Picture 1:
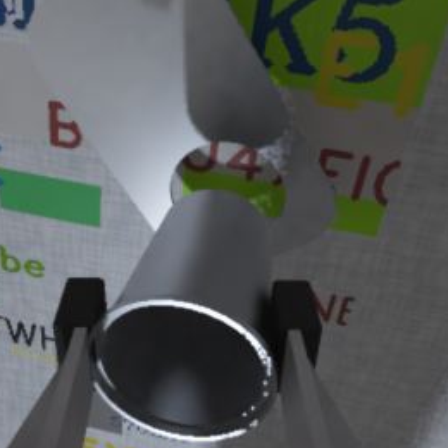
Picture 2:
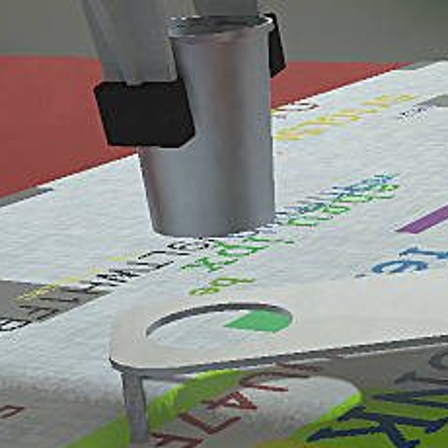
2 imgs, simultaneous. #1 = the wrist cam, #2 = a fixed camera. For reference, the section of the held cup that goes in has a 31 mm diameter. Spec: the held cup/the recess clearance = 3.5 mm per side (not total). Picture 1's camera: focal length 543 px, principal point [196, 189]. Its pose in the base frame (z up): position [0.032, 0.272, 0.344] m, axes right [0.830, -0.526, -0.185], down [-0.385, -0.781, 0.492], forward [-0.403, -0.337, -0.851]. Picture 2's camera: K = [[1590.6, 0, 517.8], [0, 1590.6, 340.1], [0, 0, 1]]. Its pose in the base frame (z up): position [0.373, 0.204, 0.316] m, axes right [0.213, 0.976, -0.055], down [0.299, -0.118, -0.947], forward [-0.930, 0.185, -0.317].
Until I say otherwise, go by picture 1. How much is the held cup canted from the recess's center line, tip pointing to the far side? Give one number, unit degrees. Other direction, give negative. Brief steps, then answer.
If it were straight, the held cup would be seen about 36° from end-on
It's seen about 36° from end-on
Its tail end leans 36 - 36 = 0°
Answer: 0
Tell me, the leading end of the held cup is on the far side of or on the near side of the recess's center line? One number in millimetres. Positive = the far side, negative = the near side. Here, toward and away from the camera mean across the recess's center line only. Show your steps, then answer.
Picture 1: tip at [216, 237], recess at [226, 195]
Picture 2: tip at [214, 222], recess at [219, 324]
Let g be the gap along the axis, d the offset away from picture 1's camera, and s the offset to the right in picture 1
s ≈ 0.4 mm
In picture 1 it looks 12.1 mm out along the axis: 0.52 g + 0.85 d = 12.1
In picture 2 it looks 26.0 mm out along the axis: 0.96 g + 0.2 d - 0.21 s = 26.0
Solving: g = 27.7 mm, d = -2.7 mm
Answer: -2.7
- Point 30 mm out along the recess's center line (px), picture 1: [211, 249]
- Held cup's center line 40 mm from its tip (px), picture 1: [187, 342]
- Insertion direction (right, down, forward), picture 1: [0.19, -0.49, 0.85]
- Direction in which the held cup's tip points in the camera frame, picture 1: [0.19, -0.49, 0.85]
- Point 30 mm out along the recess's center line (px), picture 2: [206, 212]
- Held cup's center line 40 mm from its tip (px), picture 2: [196, 64]
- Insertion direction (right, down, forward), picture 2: [0.05, 0.95, 0.32]
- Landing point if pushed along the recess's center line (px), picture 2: [226, 326]
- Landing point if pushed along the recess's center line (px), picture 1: [229, 188]
